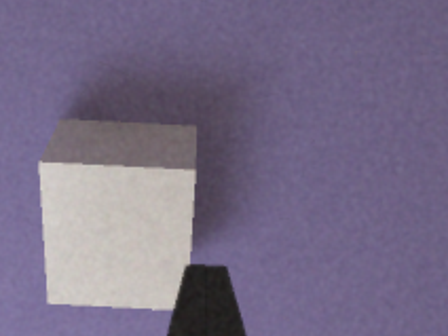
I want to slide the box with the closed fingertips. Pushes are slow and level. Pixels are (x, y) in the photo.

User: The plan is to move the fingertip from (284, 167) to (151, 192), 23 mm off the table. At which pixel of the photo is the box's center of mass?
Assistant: (122, 213)

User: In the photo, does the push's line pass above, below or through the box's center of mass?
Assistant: Above it

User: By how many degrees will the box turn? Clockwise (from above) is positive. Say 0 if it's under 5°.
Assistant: -9
